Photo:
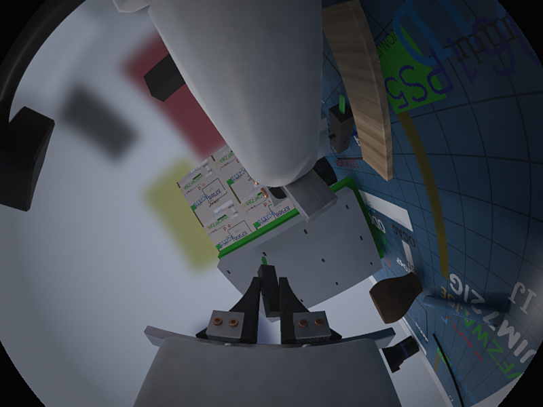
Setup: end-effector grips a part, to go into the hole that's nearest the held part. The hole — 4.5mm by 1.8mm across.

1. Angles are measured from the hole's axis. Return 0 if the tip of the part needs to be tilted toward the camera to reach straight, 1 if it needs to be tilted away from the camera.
1

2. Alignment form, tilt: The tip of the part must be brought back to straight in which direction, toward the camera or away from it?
The tip must be brought back 13° away from the camera.

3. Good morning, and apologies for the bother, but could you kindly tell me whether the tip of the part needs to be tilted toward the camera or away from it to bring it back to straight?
Away

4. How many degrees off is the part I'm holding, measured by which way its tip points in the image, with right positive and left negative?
-11°

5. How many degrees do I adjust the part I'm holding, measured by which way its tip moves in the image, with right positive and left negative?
11°

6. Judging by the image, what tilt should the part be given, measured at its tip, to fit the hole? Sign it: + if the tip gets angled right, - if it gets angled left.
11°
